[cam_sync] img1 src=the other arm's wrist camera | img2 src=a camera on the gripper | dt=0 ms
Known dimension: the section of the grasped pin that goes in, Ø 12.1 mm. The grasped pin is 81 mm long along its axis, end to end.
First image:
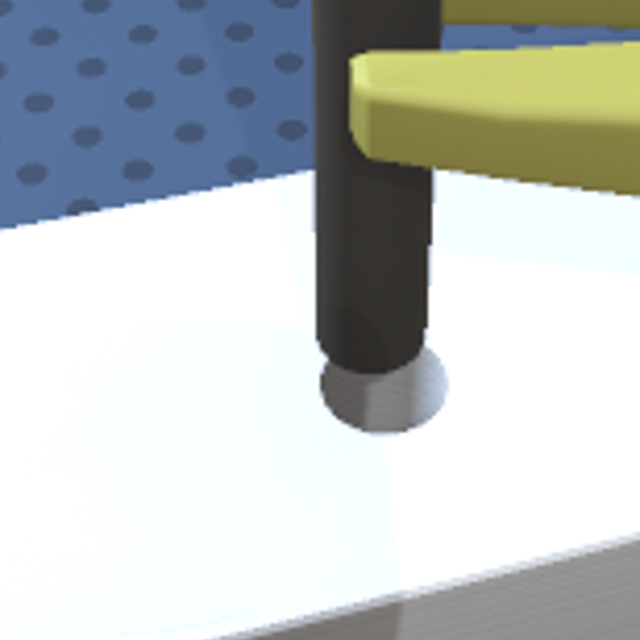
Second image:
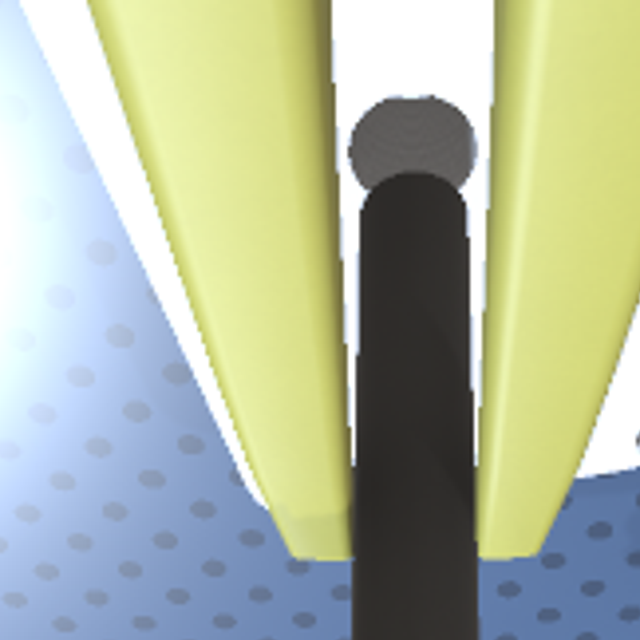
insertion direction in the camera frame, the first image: [-0.05, 0.71, 0.70]
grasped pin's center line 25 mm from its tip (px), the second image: [414, 385]
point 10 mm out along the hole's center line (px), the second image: [413, 213]
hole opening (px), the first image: [384, 382]
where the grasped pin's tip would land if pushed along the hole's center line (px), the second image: [413, 164]
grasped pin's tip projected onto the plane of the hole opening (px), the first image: [370, 383]
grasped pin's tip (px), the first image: [371, 331]

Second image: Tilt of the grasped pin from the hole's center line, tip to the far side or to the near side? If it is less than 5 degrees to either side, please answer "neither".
neither
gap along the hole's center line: 9.0 mm
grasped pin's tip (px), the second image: [413, 219]

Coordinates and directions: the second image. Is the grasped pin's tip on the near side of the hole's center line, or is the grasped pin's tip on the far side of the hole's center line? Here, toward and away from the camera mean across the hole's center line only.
far side

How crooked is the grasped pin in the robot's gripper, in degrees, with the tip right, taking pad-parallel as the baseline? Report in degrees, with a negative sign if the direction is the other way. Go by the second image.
0
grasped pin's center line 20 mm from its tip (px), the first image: [373, 203]
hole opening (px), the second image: [413, 152]
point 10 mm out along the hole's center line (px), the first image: [385, 324]
